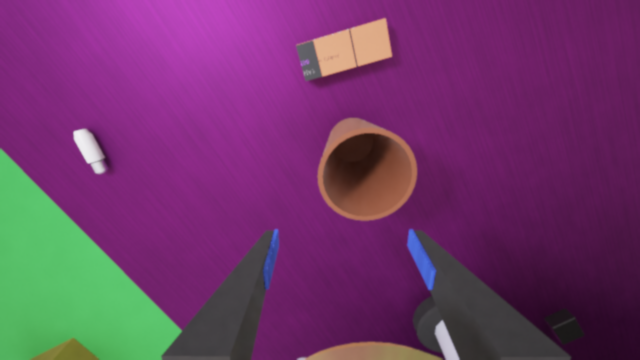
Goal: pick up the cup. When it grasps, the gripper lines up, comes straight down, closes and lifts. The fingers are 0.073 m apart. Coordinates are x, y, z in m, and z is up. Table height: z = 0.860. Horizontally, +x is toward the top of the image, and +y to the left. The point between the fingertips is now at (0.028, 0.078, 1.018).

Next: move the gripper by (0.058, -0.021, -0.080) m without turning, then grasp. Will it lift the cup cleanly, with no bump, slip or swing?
No.

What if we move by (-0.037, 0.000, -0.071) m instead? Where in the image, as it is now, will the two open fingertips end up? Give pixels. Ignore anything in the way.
(292, 229) and (379, 229)

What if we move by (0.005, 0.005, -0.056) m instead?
(281, 189) and (380, 189)

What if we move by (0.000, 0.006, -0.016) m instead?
(272, 223) and (391, 223)

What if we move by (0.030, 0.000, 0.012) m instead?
(272, 198) and (422, 198)
